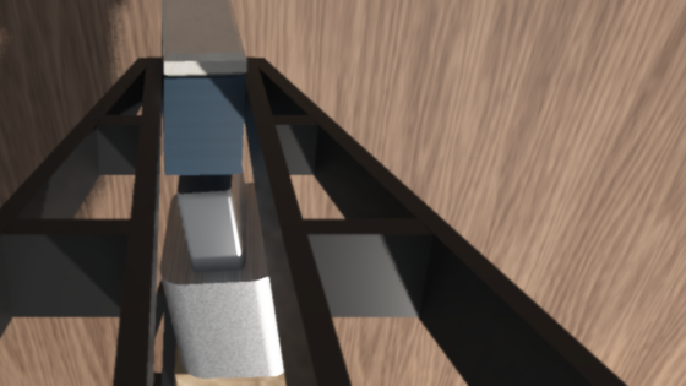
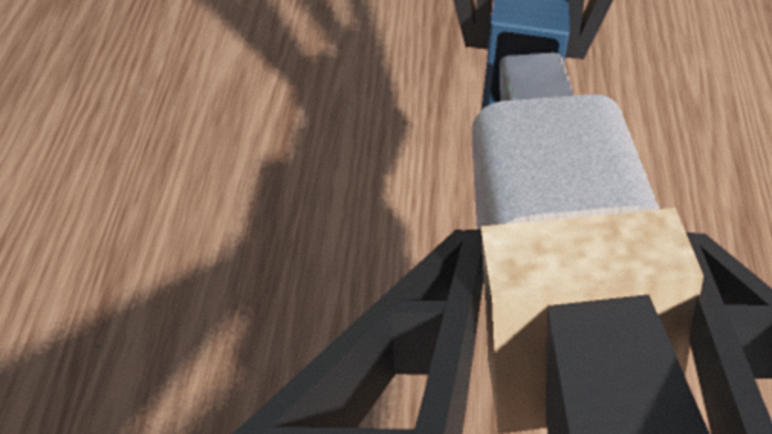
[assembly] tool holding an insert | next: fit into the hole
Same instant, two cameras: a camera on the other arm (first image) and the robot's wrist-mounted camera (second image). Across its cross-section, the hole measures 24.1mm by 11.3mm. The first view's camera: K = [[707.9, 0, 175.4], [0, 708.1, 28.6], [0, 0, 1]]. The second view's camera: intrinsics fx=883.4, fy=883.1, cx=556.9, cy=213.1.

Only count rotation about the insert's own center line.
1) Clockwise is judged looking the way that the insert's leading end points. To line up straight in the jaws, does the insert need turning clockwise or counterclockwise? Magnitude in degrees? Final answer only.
0.1 deg counterclockwise
